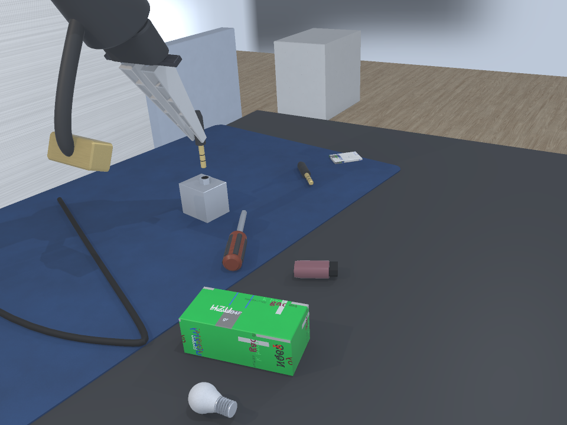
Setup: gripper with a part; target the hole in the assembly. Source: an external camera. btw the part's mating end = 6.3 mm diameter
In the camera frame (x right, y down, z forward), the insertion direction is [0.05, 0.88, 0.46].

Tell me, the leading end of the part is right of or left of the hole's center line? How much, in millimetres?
0.0 mm
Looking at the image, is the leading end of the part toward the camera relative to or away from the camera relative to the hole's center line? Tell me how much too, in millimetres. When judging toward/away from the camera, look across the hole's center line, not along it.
Unclear from this view: probably between 9.0 mm toward and 5.0 mm away. A closer look or another angle would help.
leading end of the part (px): (203,167)
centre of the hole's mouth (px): (205,177)
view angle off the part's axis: 68 degrees
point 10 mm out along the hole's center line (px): (204,169)
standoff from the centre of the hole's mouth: 13.1 mm
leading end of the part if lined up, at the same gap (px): (203,167)
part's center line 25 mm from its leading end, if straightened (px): (201,148)
